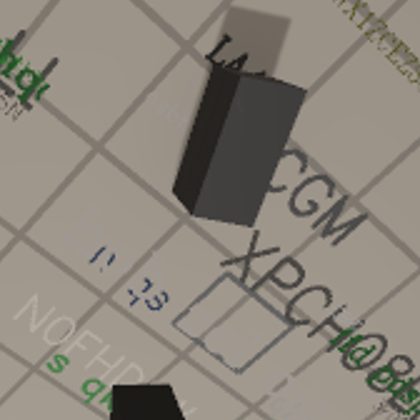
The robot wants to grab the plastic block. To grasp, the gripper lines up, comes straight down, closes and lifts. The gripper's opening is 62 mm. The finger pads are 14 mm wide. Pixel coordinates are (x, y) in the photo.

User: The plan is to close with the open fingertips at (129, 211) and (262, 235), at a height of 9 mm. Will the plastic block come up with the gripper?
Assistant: No
